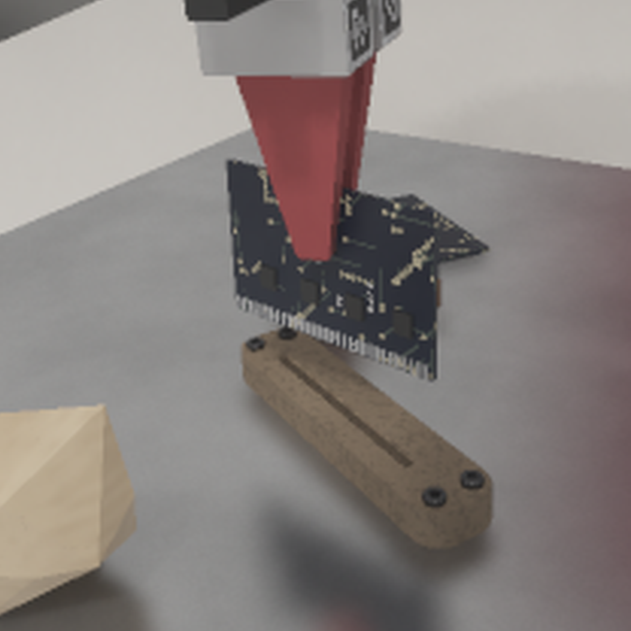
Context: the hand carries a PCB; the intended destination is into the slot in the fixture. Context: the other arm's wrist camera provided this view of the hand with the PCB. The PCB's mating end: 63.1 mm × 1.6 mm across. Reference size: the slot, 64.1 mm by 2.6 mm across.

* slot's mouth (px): (338, 403)
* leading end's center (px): (329, 341)
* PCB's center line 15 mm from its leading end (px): (327, 287)
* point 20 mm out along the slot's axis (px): (333, 336)
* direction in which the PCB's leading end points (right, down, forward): [0.04, 0.93, 0.37]
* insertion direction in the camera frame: [0.07, 0.93, 0.37]
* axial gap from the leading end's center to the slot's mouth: 20.5 mm
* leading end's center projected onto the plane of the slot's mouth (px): (334, 410)
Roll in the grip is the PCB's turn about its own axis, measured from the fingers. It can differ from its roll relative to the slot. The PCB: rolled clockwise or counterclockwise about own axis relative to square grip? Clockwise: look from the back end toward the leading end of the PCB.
clockwise
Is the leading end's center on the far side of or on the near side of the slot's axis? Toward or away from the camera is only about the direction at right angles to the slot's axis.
near side
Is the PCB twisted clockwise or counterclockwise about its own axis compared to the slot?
counterclockwise
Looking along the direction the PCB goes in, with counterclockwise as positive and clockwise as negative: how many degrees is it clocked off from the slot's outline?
19°
